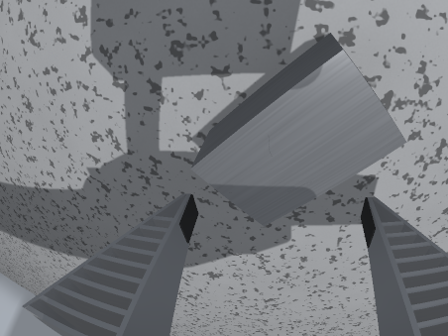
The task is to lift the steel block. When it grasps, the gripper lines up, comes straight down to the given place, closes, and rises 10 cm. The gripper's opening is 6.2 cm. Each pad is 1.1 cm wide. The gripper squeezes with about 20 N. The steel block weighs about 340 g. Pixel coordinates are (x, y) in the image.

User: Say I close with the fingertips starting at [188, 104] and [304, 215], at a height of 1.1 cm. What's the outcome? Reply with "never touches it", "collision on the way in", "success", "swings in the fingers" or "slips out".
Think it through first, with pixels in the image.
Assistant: Way in: clear.
The fingers overlap it by 1.2 cm from their tips.
Width at the pads: 3.3 cm
Once gripped, the pads press on it head-on.
Weight: about 340 g
Center of mass: [295, 135], 2.0 cm horizontally from the middle of where it's gripped
The pads can hold that.
Answer: success
